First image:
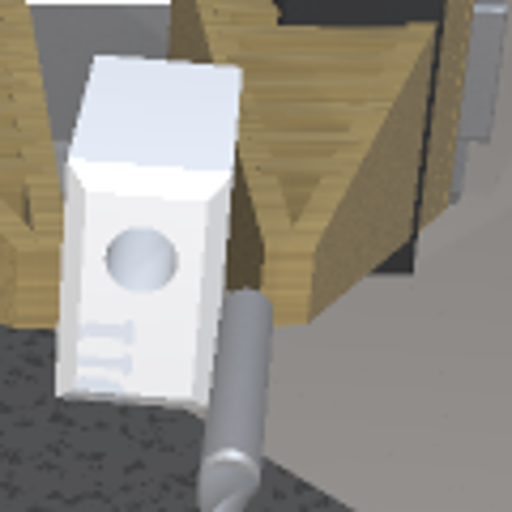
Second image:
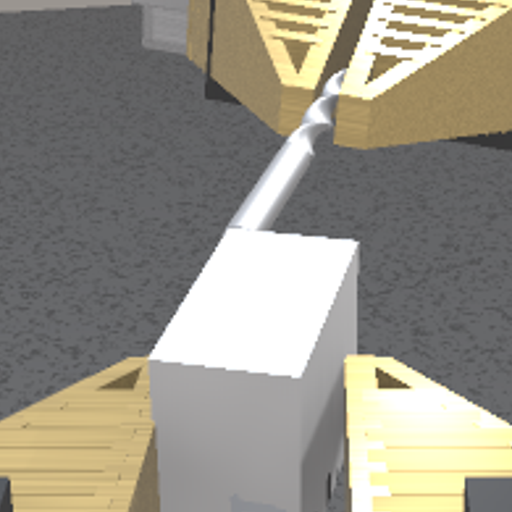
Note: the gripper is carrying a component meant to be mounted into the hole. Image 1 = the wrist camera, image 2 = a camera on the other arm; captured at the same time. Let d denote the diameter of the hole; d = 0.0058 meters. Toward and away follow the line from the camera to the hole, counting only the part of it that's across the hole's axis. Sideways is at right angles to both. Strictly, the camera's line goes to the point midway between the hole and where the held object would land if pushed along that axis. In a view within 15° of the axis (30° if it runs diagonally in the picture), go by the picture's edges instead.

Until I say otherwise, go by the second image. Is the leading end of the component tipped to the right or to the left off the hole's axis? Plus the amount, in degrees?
1.3° left

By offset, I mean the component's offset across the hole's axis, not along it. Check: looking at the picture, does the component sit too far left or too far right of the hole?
Too far left

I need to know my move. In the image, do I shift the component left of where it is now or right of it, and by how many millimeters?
Right of it, 8.0 mm
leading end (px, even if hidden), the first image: (247, 310)
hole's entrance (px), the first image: (141, 260)
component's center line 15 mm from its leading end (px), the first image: (237, 404)
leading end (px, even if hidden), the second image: (238, 244)
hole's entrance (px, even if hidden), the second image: (298, 291)
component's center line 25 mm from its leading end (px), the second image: (294, 157)
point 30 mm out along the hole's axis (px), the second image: (354, 173)
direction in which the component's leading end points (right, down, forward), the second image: [-0.23, 0.39, -0.89]
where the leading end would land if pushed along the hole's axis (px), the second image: (216, 279)
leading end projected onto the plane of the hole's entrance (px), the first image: (249, 265)
